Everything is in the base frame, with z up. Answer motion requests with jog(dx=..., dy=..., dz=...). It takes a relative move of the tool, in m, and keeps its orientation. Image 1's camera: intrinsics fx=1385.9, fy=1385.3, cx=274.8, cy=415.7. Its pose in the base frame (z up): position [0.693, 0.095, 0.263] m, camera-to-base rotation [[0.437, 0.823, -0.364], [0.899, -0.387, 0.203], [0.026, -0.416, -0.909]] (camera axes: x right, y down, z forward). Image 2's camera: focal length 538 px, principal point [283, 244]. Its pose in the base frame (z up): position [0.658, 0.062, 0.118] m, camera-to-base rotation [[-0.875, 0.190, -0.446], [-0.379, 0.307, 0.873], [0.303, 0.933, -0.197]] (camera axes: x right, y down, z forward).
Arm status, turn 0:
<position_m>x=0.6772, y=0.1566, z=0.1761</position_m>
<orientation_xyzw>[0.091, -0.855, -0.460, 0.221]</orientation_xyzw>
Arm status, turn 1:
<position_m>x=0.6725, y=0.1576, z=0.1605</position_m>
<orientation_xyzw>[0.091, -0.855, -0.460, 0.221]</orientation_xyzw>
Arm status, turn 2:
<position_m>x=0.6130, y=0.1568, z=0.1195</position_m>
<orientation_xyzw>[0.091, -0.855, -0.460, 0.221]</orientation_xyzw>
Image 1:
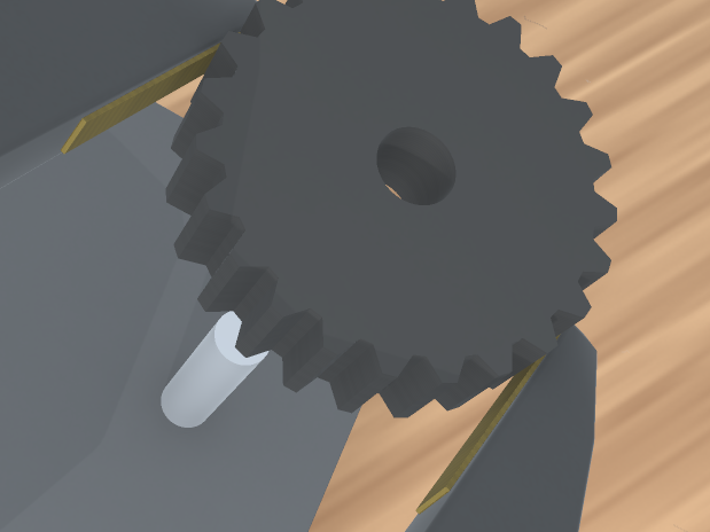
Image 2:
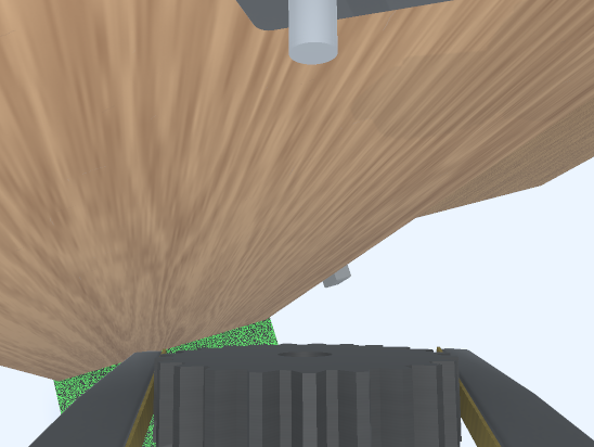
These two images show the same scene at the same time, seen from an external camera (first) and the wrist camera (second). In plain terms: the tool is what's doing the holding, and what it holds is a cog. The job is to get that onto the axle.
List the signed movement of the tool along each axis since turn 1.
x=-0.0595, y=-0.0008, z=-0.0410

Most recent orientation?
[0.091, -0.855, -0.460, 0.221]
